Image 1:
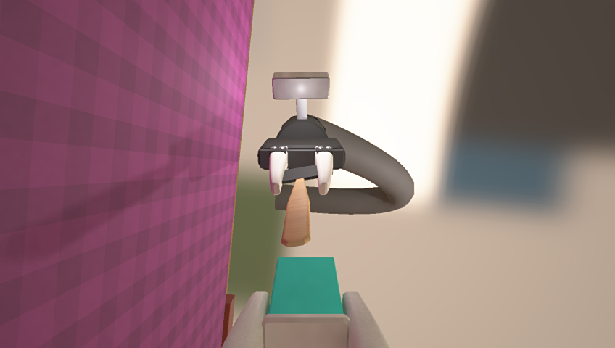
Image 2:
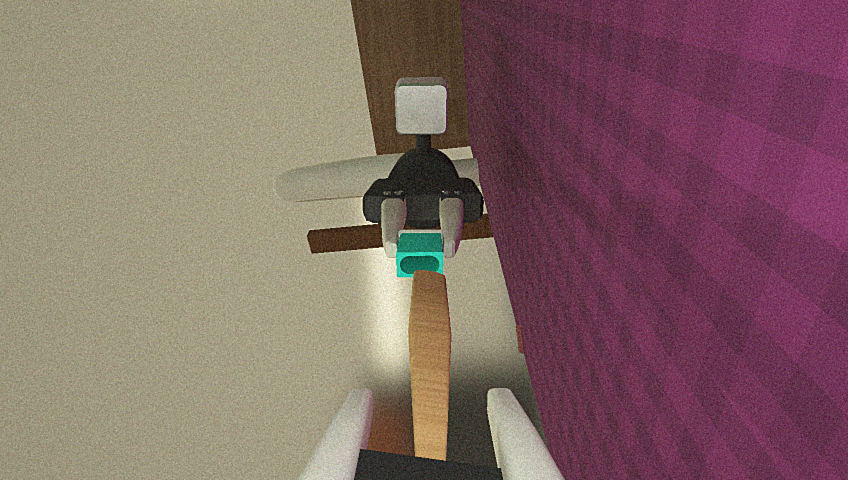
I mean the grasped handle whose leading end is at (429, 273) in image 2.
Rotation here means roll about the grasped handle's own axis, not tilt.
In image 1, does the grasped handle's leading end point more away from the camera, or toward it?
Toward
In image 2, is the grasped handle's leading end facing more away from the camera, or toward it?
Away
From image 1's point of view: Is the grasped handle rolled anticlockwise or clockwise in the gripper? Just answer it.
Anticlockwise
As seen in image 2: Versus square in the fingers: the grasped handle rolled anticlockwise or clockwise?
Clockwise
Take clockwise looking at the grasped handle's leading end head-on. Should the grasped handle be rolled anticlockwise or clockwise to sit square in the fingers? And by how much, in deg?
Clockwise, 9.5°
